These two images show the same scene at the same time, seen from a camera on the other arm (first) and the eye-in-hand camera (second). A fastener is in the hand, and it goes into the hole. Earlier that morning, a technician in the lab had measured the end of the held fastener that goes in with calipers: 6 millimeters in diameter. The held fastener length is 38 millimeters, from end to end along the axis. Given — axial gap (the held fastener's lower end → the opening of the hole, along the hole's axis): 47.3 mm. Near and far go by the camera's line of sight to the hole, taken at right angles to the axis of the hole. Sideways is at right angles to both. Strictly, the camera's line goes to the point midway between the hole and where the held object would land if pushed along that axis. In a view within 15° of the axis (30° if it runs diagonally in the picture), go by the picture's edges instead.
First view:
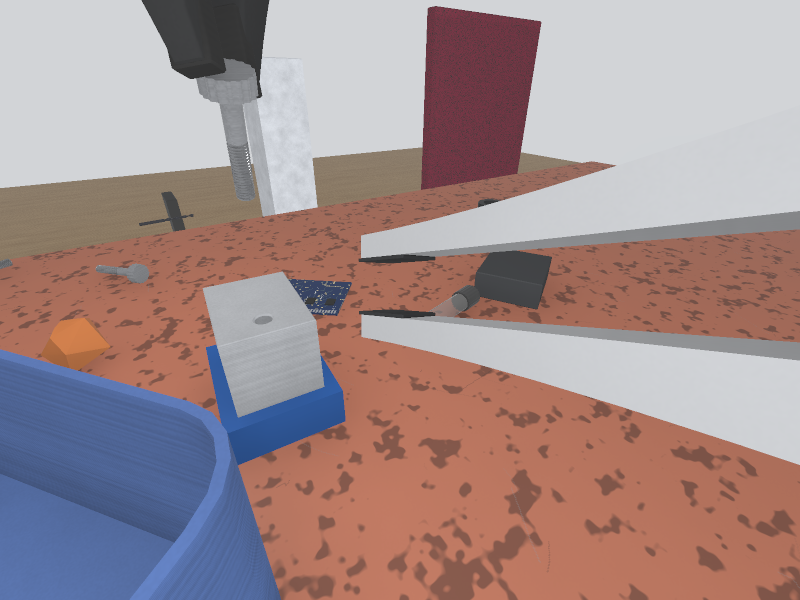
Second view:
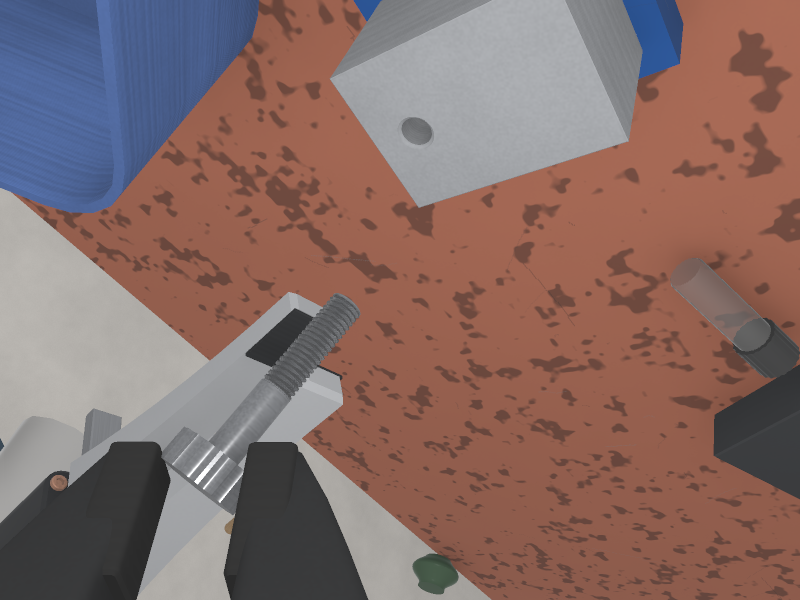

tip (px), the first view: (246, 196)
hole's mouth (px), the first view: (263, 318)
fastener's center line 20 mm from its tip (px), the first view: (236, 137)
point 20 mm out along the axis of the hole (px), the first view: (253, 272)
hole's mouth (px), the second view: (415, 133)
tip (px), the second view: (347, 304)
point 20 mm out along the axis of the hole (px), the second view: (387, 193)
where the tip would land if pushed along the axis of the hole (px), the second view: (421, 142)
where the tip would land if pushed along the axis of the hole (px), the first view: (269, 317)

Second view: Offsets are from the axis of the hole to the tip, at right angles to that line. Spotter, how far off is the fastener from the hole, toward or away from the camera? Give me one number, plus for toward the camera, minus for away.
-1.6 mm

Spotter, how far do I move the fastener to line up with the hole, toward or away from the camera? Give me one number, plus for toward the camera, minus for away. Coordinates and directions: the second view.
+1.6 mm

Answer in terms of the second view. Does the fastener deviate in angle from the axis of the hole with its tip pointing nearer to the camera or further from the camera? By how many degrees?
nearer, 17°

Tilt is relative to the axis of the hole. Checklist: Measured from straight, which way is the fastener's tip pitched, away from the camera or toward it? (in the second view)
The tip is pitched 17° toward the camera.

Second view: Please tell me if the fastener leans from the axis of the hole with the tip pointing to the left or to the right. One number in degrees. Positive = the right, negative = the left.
14

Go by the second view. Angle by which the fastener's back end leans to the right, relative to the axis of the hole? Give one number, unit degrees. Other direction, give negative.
-14

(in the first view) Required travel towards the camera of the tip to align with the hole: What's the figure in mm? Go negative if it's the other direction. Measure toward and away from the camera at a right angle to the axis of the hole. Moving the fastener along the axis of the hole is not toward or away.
0.2
